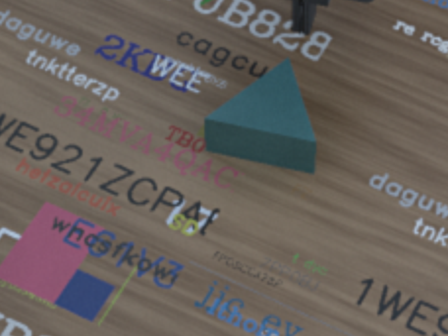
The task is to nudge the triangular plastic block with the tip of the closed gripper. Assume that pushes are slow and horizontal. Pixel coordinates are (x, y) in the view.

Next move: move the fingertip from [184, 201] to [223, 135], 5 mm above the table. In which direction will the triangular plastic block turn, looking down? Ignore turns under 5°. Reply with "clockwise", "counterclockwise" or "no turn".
clockwise
